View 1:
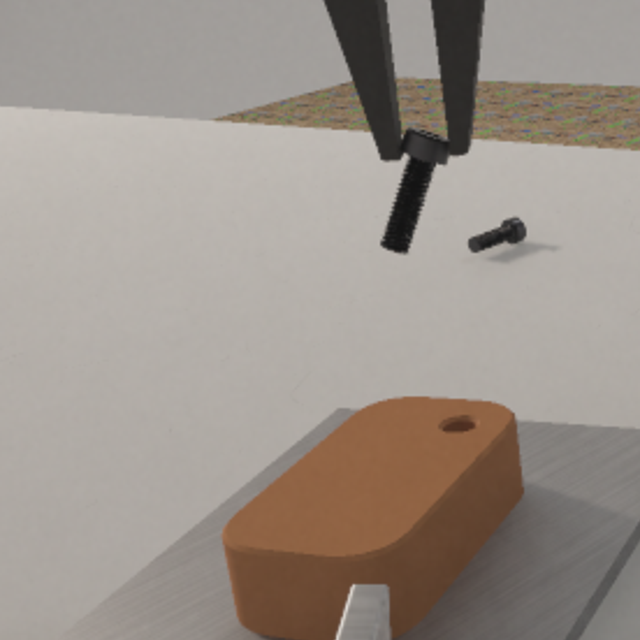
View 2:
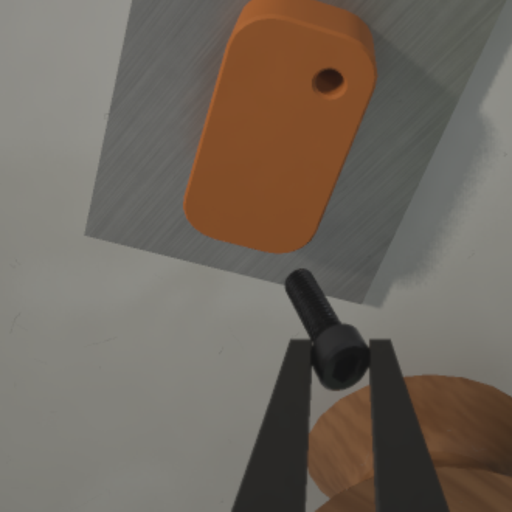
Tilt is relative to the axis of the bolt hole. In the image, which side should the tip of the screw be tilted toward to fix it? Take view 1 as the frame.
Right
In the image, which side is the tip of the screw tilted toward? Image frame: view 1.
Left
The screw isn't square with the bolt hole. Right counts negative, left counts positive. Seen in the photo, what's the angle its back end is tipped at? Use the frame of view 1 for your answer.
-25°
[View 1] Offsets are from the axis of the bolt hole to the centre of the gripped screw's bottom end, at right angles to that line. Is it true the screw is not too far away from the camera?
Yes
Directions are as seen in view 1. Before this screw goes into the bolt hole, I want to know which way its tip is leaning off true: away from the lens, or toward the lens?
Toward the lens
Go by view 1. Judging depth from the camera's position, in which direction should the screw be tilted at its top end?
Toward the camera's position
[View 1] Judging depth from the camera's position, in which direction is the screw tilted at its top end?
Away from the camera's position
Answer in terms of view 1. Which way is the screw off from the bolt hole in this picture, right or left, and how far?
Left, 8.5 mm
